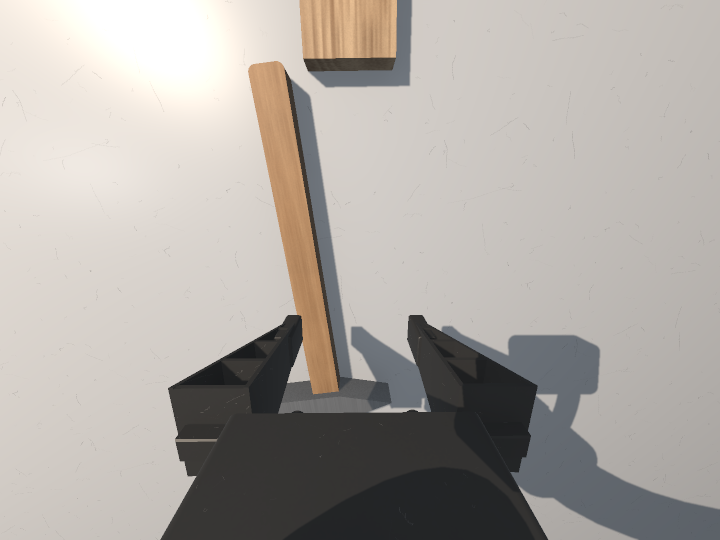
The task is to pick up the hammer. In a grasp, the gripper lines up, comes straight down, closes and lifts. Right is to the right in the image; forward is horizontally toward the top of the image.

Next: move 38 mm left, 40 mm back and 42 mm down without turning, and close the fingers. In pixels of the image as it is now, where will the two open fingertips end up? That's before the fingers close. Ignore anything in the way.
(266, 348) and (346, 348)

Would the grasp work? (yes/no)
yes

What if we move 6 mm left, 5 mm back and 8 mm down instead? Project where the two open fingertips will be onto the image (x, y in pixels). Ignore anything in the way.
(295, 329) and (394, 329)

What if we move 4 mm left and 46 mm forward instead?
(290, 251) and (404, 251)

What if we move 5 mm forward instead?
(302, 320) and (408, 319)
